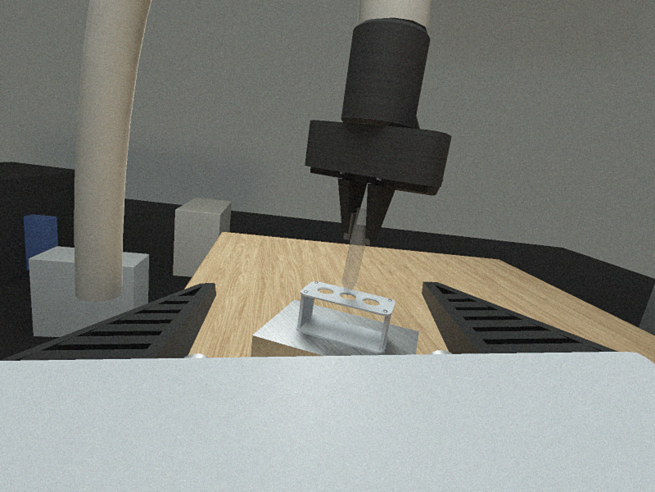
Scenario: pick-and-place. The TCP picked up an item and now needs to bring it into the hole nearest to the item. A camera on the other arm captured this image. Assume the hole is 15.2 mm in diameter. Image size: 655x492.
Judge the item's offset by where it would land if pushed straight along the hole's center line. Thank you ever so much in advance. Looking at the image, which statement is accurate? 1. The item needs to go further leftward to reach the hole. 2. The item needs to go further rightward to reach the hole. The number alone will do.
2

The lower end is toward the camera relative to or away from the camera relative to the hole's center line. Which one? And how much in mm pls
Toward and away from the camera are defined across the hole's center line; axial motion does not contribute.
Hard to tell from this view: probably between 11.0 mm toward and 0.0 mm. A closer look or another angle would help.

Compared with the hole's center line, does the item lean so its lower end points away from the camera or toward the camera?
Toward

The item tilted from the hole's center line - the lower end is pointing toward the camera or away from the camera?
Toward

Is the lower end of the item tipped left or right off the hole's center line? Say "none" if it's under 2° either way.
Left

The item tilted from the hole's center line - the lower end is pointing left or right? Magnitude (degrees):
Left, 3.2°

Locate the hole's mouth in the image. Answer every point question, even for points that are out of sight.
(348, 295)

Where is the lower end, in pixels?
(346, 294)

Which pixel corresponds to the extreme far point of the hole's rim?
(348, 292)

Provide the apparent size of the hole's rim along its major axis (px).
16 px

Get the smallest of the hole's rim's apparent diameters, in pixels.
6 px

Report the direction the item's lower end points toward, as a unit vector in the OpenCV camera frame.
[-0.21, 0.97, 0.10]

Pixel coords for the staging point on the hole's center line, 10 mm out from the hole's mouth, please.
(349, 285)

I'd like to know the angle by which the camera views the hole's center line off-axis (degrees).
68.9°

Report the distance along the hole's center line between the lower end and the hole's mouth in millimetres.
2.6 mm

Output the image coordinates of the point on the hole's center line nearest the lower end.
(348, 293)

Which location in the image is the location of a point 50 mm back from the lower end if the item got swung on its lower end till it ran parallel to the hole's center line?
(355, 240)

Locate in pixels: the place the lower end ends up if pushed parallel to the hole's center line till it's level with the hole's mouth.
(346, 296)

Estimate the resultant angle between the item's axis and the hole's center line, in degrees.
8.4°
